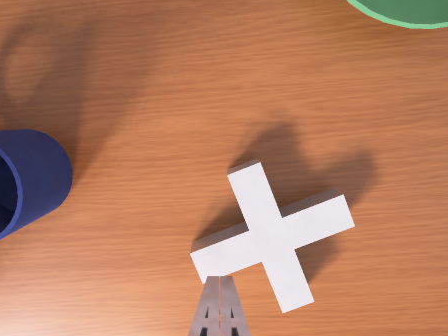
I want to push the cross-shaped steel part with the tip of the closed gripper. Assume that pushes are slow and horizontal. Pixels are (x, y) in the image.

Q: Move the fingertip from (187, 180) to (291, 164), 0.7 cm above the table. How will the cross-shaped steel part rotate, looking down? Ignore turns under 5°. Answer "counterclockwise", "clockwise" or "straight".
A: clockwise
